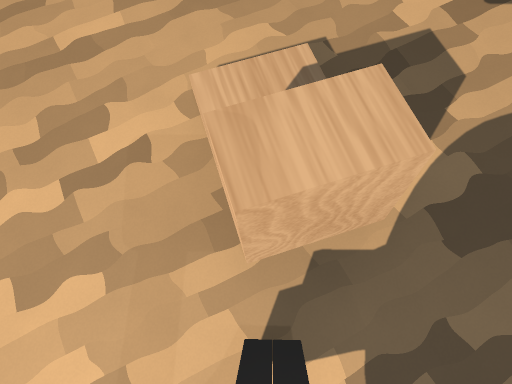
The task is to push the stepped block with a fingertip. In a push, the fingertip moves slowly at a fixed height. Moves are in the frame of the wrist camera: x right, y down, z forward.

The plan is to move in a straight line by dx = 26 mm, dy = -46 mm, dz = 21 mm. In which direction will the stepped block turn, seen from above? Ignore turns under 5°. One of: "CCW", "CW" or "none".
CCW

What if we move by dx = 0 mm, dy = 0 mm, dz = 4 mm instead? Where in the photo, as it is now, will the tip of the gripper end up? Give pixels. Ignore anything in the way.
[272, 351]

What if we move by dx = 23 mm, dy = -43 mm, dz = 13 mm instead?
[337, 216]

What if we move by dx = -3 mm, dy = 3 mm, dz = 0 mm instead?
[264, 366]
